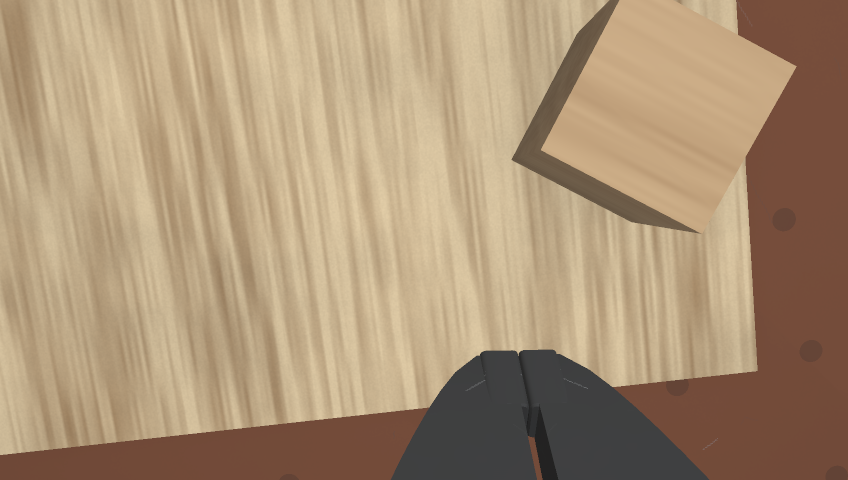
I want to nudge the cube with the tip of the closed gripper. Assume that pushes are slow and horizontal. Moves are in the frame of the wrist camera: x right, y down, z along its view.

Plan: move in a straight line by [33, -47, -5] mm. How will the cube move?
It slides, and turns counterclockwise by about 20° (seen from above).

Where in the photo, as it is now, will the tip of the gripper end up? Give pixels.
[650, 185]
